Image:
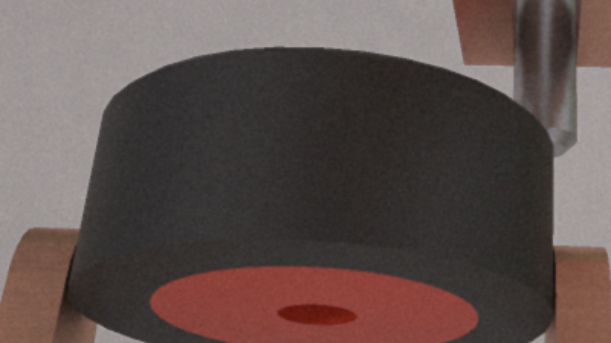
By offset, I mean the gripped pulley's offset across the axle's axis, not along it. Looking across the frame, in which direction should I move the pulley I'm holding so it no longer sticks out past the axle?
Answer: To the right.
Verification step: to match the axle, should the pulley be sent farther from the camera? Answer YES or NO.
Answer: YES
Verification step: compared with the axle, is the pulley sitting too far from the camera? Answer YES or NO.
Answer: NO
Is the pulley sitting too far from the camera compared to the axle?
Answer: No
